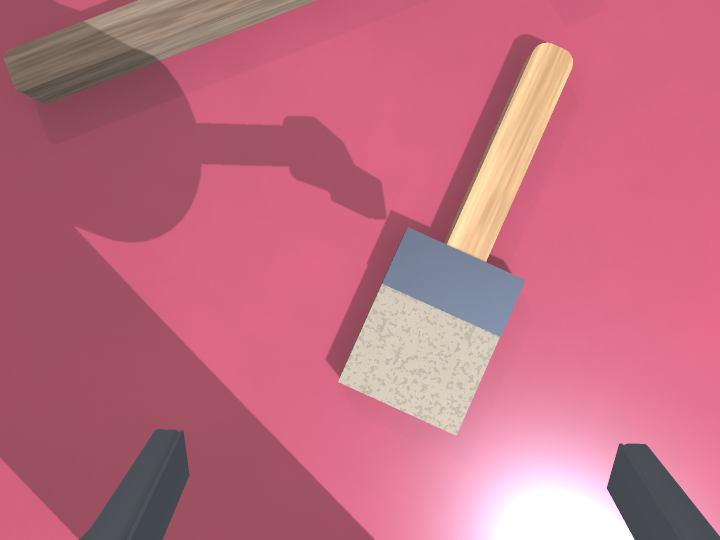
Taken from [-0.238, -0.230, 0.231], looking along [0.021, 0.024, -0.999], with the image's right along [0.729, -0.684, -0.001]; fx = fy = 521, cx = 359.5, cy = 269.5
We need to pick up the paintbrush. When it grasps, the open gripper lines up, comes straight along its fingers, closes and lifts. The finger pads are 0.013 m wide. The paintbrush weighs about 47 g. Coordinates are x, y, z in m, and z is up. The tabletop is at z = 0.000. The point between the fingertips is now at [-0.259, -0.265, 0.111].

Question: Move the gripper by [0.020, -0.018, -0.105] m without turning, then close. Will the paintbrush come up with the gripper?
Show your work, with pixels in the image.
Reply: Open fingertips: [331, 373] and [557, 380]
Their height above the table: 0.006 m
Way in: clear.
The fingers overlap it by 0.009 m from their tips.
Width at the pads: 0.058 m
Once gripped, the pads press on it about 5° from head-on.
Weight: about 47 g
Center of mass: [458, 266]
The pads can hold that.
Answer: Yes.
